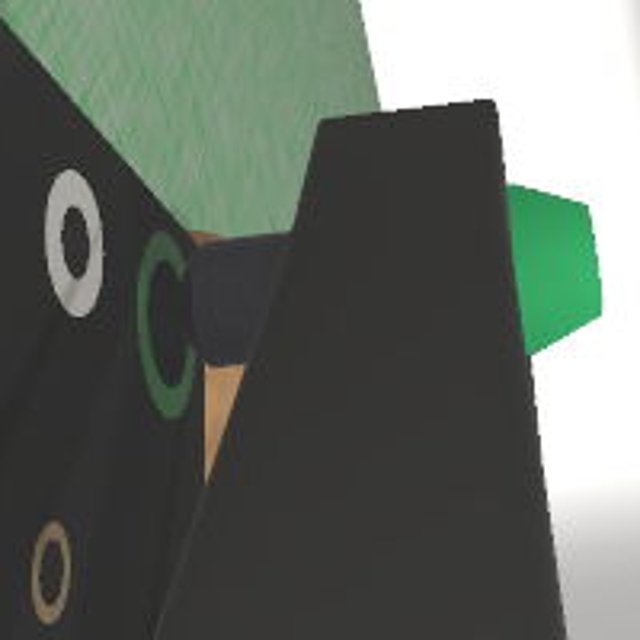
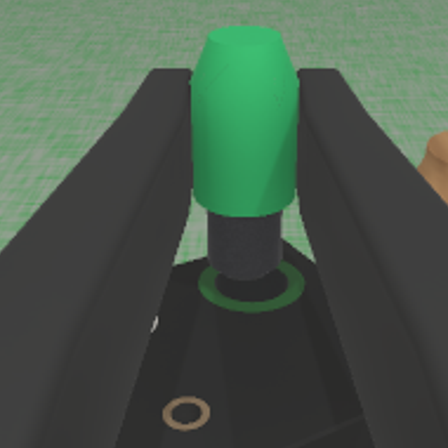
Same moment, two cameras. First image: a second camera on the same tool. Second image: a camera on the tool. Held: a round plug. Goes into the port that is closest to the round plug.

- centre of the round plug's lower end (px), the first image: [193, 305]
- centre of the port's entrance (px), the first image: [168, 322]
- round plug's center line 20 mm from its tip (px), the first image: [393, 282]
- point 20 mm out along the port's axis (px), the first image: [367, 292]
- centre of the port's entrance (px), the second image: [251, 282]
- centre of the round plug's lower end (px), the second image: [244, 265]
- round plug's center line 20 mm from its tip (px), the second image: [244, 158]
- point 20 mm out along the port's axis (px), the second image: [252, 173]
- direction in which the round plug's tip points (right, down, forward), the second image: [0.00, 0.91, 0.41]
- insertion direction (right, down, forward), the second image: [0.00, 0.93, 0.37]
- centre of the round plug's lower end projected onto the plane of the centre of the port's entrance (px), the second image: [244, 280]
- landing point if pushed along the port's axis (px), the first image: [166, 309]

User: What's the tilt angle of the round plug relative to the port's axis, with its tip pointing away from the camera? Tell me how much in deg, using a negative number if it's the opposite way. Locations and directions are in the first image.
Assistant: 2

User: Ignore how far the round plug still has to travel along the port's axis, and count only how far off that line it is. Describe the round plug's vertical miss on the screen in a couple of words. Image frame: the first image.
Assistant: Too far up

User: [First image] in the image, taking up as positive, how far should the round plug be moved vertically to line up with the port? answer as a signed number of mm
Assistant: -1.3 mm

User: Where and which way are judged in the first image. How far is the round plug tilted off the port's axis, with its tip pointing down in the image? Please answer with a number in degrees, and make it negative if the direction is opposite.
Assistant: -2

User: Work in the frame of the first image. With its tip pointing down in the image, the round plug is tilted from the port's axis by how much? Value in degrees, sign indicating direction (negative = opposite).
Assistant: -2
